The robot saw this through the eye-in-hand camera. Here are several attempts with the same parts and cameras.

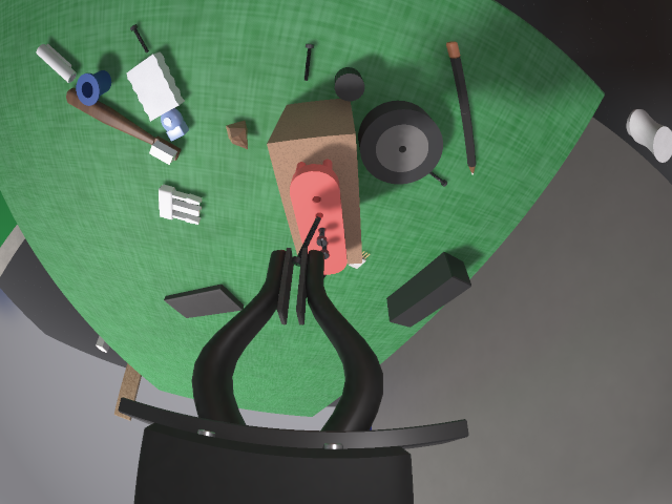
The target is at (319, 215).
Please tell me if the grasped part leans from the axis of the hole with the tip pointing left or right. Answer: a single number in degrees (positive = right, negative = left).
20
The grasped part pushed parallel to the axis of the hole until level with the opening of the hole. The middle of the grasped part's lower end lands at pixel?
(319, 207)
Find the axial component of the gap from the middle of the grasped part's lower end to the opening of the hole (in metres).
0.0082 m

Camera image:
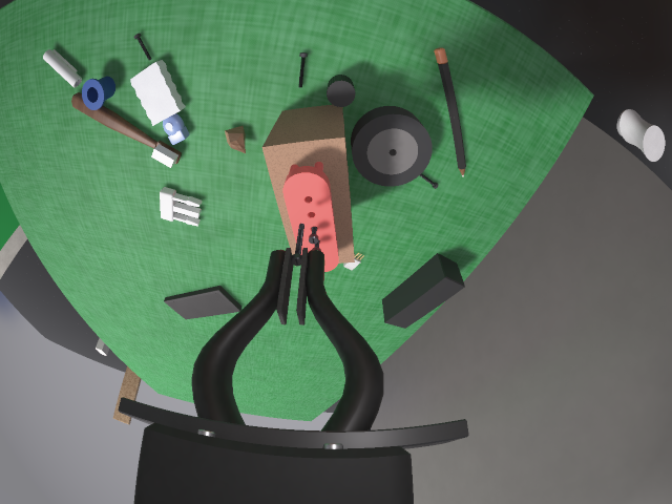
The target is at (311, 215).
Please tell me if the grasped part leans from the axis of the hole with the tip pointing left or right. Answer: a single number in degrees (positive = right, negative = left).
0
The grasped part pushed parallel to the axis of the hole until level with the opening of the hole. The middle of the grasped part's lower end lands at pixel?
(303, 211)
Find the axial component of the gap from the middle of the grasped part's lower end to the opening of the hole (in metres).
0.0119 m

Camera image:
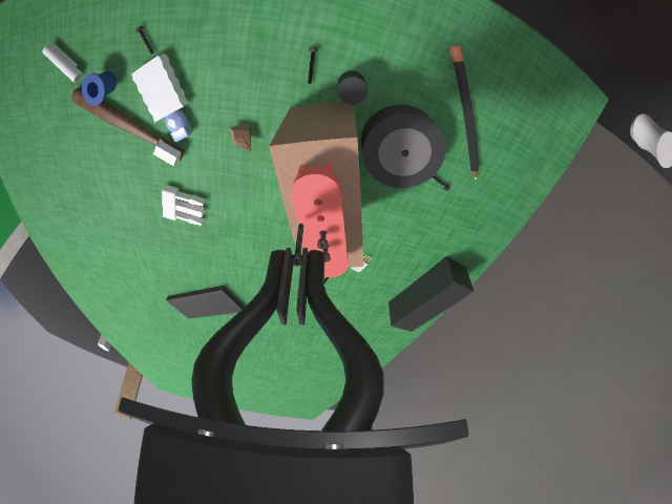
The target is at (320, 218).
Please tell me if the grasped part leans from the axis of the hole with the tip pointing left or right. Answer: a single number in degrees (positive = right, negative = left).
-2
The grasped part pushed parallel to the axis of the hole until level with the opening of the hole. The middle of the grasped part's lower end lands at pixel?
(302, 219)
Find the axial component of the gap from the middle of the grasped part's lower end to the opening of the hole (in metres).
0.0046 m

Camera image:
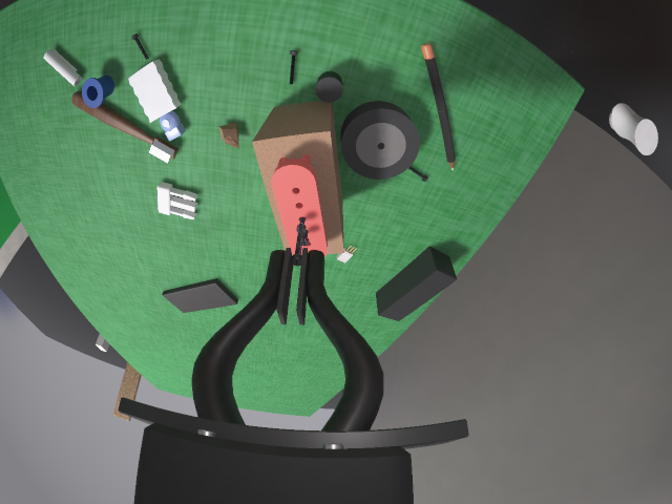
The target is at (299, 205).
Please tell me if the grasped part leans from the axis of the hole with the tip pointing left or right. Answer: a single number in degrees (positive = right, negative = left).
0
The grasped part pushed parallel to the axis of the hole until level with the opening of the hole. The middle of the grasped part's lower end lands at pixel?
(305, 201)
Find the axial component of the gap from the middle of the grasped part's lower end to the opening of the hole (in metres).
0.0202 m
